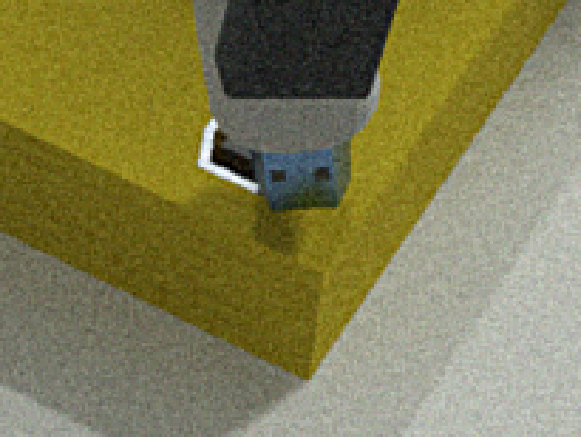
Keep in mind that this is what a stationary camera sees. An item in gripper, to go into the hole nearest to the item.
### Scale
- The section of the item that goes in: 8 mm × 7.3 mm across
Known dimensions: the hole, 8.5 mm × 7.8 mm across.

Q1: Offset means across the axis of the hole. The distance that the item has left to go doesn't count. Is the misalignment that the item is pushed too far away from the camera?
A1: No
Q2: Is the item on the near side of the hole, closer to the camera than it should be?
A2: Yes
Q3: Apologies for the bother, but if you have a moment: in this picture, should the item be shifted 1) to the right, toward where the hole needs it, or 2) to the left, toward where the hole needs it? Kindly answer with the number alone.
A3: 2
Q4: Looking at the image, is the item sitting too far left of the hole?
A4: No
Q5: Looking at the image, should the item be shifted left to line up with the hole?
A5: Yes
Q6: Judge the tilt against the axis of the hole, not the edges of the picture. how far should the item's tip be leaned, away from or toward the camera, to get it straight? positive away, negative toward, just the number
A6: -8°
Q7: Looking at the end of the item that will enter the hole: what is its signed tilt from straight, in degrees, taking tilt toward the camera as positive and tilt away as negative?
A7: -8°
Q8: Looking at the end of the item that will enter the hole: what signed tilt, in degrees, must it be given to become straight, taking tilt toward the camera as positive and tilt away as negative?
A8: 8°
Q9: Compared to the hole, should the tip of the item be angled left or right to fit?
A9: Left.
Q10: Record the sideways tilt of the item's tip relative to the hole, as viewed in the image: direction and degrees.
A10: Right, 7°
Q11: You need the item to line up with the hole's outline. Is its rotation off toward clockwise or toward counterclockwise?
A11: It's off toward counterclockwise.
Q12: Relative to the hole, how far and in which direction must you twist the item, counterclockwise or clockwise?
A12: Twist it 29° clockwise.
